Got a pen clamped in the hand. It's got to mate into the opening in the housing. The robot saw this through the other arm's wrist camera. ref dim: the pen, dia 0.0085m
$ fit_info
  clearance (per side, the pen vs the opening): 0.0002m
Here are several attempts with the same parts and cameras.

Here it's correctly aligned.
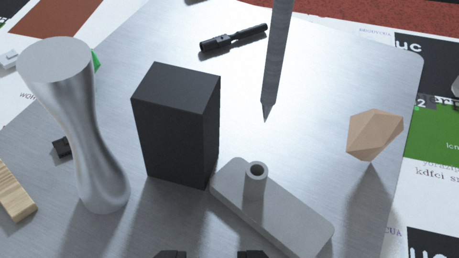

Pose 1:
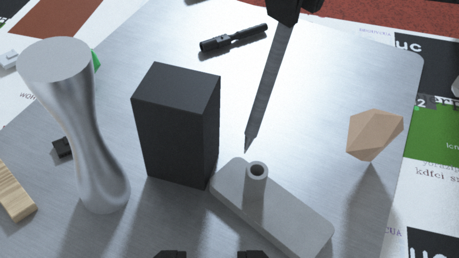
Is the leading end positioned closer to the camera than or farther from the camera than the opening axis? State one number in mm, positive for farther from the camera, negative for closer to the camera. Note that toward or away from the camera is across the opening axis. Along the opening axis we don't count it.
+9.7
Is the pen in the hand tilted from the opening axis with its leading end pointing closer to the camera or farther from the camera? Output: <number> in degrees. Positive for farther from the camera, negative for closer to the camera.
-11
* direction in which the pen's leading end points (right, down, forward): [-0.21, 0.76, 0.62]
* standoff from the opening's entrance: 2.9 mm

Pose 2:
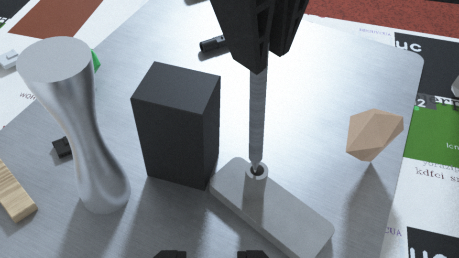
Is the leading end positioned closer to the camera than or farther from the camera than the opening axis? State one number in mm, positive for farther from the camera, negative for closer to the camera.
-1.9
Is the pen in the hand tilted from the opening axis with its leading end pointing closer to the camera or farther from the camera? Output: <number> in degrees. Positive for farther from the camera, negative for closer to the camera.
+3
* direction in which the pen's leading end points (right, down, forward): [0.03, 0.62, 0.78]
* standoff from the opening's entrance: 0.2 mm

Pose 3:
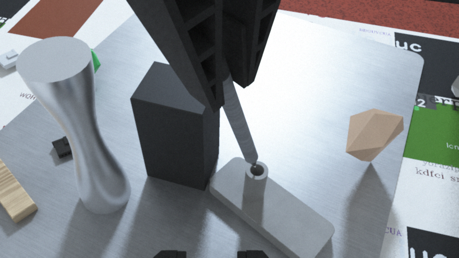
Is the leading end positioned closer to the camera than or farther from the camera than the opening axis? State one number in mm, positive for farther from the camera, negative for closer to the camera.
+0.3
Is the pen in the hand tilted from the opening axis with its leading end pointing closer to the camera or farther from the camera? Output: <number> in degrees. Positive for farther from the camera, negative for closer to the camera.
+16
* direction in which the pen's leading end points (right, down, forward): [0.19, 0.44, 0.88]
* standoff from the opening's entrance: 2.9 mm

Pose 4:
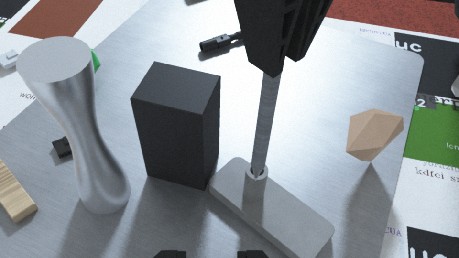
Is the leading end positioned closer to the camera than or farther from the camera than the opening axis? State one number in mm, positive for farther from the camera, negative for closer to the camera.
-8.0
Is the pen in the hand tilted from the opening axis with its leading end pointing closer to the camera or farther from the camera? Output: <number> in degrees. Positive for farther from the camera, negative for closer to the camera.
0
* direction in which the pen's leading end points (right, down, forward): [-0.04, 0.65, 0.76]
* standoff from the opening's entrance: 0.2 mm

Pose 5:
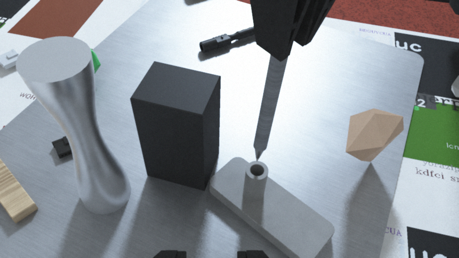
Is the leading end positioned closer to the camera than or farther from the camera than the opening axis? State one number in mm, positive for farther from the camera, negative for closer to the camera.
+4.9
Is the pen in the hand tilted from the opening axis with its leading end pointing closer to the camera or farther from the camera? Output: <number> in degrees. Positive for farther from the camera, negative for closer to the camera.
+2
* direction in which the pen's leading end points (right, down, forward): [-0.06, 0.61, 0.79]
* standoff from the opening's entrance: 3.2 mm

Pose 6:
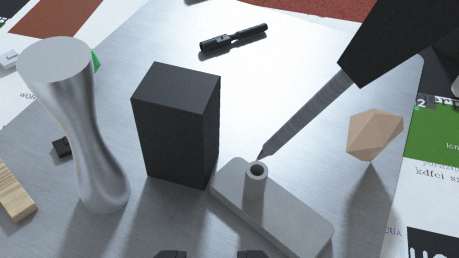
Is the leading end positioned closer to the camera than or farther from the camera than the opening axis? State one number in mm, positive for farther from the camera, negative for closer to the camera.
-0.9
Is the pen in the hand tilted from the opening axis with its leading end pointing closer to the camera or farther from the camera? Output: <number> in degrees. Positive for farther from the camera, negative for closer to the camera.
+5
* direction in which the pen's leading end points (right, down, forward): [-0.39, 0.48, 0.79]
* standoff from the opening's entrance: 10.8 mm

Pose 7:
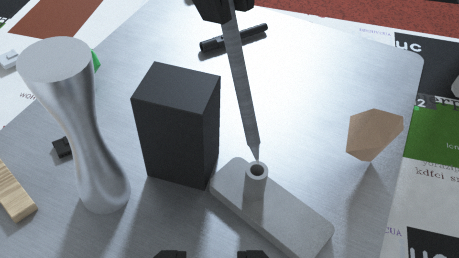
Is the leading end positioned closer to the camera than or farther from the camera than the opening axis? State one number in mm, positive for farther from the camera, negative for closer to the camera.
0.0
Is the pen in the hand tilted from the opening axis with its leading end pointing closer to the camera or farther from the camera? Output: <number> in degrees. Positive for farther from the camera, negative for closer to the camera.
-11
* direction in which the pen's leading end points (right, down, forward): [0.20, 0.79, 0.58]
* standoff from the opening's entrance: 7.1 mm
